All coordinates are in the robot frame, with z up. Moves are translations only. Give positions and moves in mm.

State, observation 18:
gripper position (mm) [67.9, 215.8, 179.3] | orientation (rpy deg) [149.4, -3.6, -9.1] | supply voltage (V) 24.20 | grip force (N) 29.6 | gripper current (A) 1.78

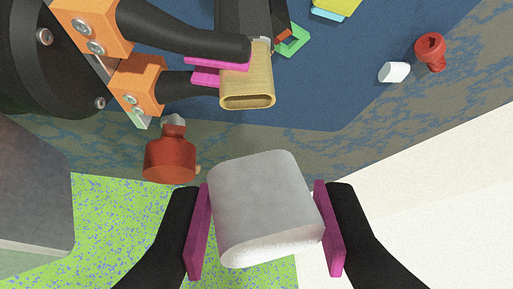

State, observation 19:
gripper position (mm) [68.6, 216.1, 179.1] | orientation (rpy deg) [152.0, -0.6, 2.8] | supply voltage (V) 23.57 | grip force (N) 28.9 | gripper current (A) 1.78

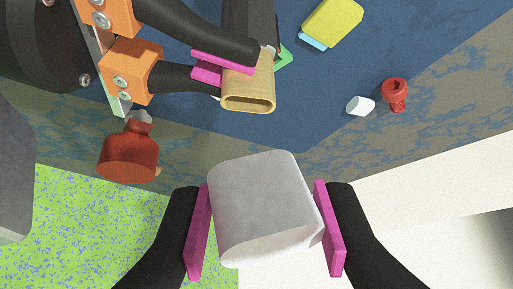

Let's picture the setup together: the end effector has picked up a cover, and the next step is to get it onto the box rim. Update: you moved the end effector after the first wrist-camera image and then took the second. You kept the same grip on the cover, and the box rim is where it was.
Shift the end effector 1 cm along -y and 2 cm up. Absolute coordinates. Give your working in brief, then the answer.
Now at [68.6, 216.1, 179.1]
Move by [0.0, -10.0, 20.0]
x: 68.6 + 0.0 = 68.6
y: 216.1 - 10.0 = 206.1
z: 179.1 + 20.0 = 199.1
=> [68.6, 206.1, 199.1]
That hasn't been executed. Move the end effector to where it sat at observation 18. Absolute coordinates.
[67.9, 215.8, 179.3]
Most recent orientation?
[152.0, -0.6, 2.8]
